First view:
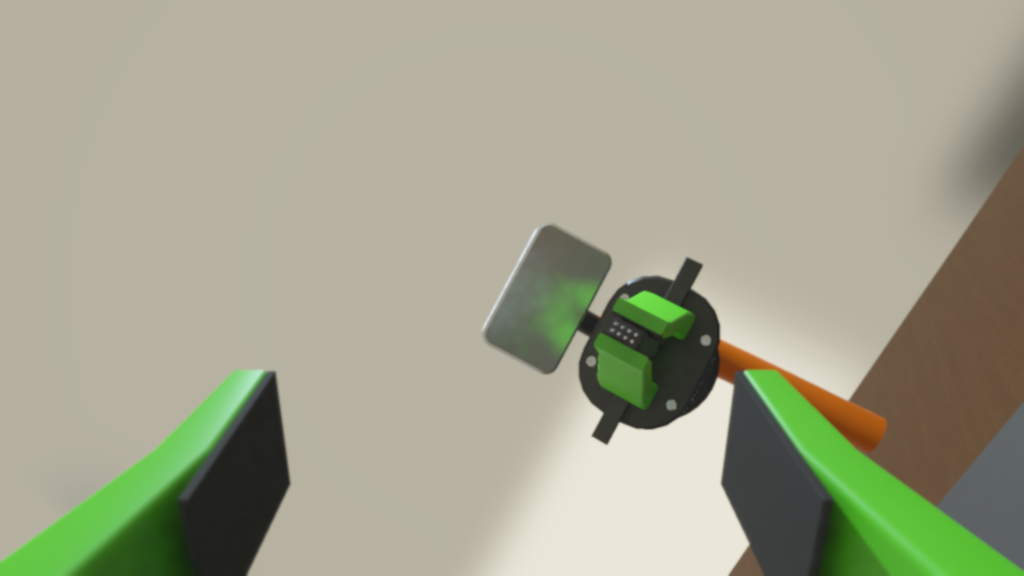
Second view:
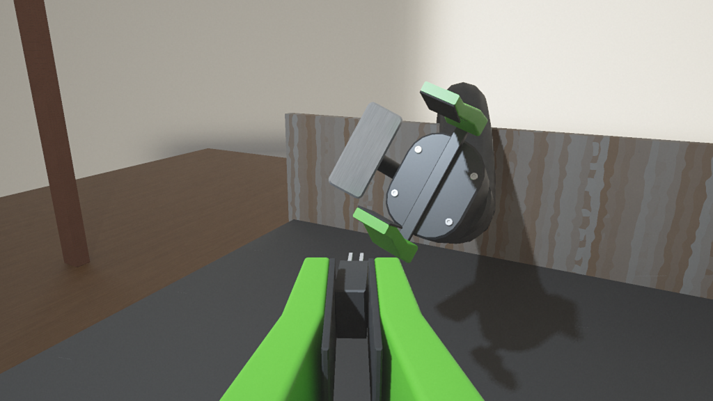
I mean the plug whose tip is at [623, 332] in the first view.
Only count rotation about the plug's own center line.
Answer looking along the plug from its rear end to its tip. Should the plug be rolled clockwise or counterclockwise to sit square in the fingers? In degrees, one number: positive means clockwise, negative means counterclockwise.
1.7

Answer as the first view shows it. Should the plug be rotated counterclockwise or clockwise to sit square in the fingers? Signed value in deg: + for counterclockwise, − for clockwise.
1.7

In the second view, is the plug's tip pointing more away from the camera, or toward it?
away

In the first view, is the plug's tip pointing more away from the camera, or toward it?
toward
